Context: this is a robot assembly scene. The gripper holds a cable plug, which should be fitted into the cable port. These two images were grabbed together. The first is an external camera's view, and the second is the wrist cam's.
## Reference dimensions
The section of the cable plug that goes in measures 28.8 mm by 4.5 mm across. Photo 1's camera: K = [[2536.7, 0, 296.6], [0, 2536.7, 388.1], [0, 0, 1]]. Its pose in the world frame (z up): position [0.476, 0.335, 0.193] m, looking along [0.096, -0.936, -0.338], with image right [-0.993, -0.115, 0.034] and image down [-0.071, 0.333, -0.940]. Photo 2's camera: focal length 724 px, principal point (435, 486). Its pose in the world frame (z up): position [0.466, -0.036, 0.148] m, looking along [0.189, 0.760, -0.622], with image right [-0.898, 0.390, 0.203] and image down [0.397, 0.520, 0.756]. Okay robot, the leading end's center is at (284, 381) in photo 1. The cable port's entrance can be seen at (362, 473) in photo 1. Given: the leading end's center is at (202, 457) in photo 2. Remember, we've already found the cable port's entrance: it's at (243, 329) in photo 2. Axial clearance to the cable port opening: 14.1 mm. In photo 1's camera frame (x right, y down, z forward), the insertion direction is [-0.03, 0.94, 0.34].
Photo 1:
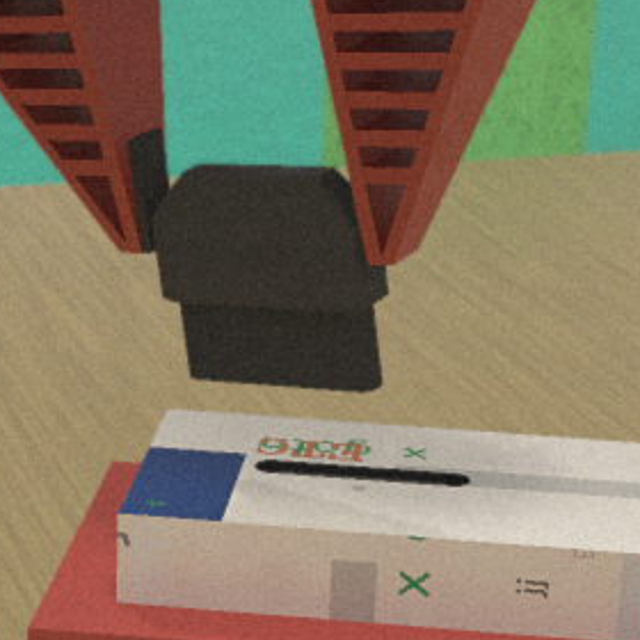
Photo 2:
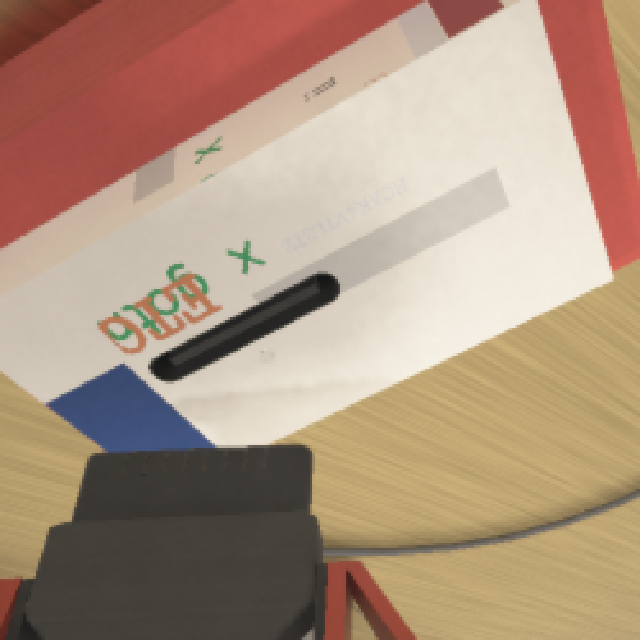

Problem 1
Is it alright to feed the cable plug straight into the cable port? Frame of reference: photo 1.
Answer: No. Swing the cable plug's rear end 9° right, pivoting on its leading end. Turn it 24° counterclockwise, as seen from its rear end. Move the cable plug 10.8 mm right and 3.9 mm away from the camera. Then push it straight in.
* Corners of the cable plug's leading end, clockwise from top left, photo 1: (185, 379), (203, 368), (387, 382), (370, 394)
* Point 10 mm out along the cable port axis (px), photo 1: (365, 403)
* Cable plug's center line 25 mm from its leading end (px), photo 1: (261, 198)
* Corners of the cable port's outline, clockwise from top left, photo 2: (142, 363), (327, 267), (345, 295), (167, 386)
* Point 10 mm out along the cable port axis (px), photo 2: (246, 379)
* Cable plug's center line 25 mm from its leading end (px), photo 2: (174, 636)
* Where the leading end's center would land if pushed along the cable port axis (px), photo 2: (201, 385)
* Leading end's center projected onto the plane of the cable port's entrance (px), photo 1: (281, 480)

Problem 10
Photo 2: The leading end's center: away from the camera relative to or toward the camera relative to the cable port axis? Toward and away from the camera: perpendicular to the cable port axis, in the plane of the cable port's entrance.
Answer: Away

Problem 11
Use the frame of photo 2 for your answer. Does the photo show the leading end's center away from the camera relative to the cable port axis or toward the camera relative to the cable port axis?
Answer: Away
